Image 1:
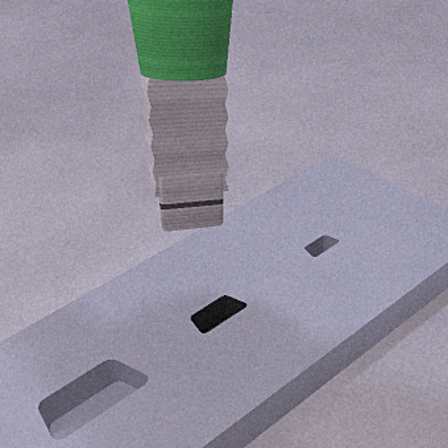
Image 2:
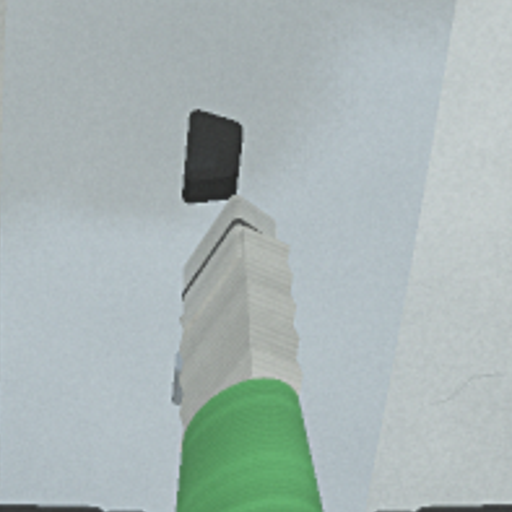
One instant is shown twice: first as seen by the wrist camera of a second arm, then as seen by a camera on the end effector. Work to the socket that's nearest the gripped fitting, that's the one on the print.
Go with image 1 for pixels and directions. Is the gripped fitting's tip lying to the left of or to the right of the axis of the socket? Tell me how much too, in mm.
left, 1.5 mm
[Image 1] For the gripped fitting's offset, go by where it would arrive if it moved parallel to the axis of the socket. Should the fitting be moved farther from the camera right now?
No
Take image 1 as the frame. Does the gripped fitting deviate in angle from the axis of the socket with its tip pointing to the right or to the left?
left
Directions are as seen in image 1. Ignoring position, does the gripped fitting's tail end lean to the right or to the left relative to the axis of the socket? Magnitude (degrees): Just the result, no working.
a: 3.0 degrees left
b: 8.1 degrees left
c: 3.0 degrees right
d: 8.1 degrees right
d
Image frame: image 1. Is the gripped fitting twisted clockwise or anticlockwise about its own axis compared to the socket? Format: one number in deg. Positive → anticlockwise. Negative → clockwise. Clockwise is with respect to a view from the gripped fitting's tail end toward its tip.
-23.3
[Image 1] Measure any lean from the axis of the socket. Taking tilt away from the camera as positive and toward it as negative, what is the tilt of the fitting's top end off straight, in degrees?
+8.5°
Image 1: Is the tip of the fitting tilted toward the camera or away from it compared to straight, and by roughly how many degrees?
Toward the camera, 8.5°
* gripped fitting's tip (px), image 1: [190, 222]
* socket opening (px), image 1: [216, 312]
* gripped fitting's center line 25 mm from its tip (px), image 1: [183, 49]
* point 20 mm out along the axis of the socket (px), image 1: [198, 216]
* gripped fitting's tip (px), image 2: [231, 240]
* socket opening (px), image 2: [212, 159]
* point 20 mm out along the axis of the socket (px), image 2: [209, 254]
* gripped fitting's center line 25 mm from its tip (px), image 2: [241, 460]
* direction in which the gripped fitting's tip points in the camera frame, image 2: [-0.04, -0.60, 0.80]
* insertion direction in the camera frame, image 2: [-0.02, -0.42, 0.91]
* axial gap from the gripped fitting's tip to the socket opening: 18.4 mm
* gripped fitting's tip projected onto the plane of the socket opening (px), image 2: [232, 155]
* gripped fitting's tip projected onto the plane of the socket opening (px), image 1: [207, 309]
